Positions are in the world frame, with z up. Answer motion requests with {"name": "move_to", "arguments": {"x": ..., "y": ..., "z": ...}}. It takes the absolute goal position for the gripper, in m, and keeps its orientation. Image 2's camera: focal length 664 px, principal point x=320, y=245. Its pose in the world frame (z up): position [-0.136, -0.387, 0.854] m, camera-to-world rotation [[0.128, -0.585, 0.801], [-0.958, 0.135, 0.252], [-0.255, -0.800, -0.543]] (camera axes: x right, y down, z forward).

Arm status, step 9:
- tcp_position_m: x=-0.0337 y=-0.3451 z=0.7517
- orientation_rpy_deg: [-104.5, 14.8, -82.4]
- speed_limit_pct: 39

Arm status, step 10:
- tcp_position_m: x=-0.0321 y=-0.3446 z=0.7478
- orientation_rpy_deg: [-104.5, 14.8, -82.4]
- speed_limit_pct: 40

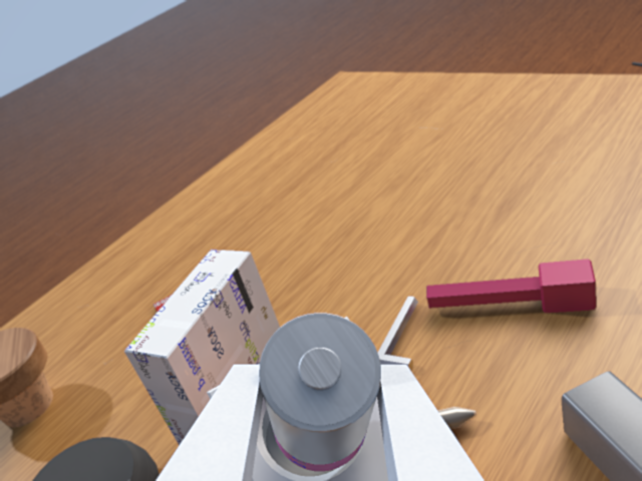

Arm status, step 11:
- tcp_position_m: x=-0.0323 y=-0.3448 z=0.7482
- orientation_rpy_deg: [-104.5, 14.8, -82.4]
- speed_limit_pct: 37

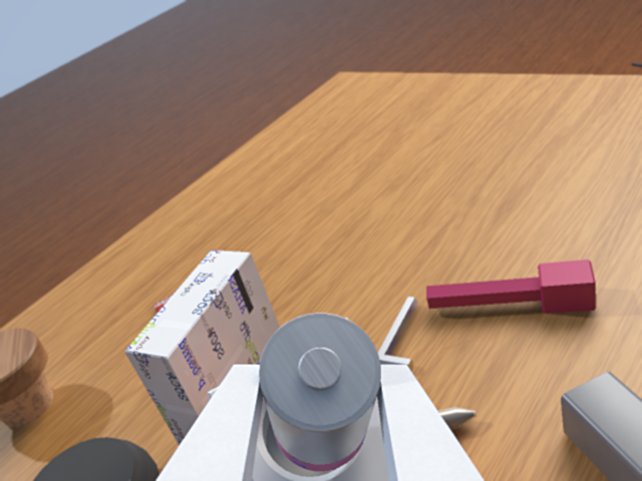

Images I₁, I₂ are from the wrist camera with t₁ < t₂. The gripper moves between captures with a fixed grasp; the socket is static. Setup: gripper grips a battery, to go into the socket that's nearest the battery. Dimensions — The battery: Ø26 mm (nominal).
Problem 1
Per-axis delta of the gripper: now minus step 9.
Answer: x=0.0014 y=0.0003 z=-0.0035
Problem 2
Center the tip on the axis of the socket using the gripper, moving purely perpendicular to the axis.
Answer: {"name": "move_to", "arguments": {"x": -0.0318, "y": -0.3419, "z": 0.7493}}
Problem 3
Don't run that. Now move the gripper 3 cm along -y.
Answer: {"name": "move_to", "arguments": {"x": -0.0323, "y": -0.3748, "z": 0.7482}}
